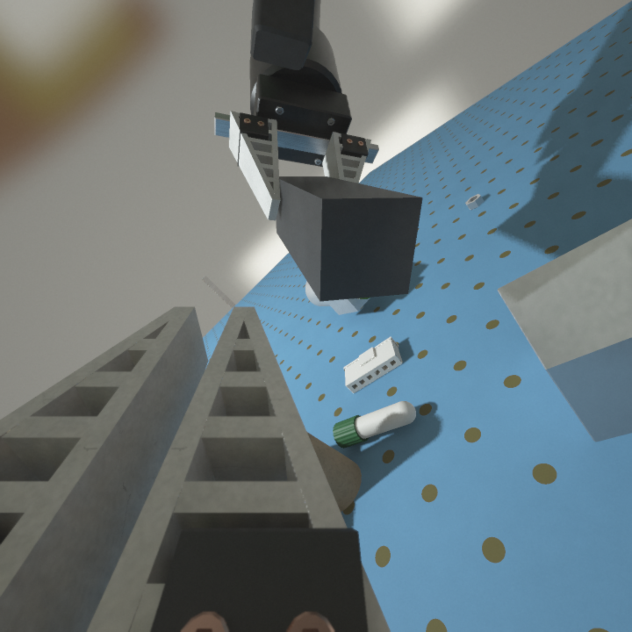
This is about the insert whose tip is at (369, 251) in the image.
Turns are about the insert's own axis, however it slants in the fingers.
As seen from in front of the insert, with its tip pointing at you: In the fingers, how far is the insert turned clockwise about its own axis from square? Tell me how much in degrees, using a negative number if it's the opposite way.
-8
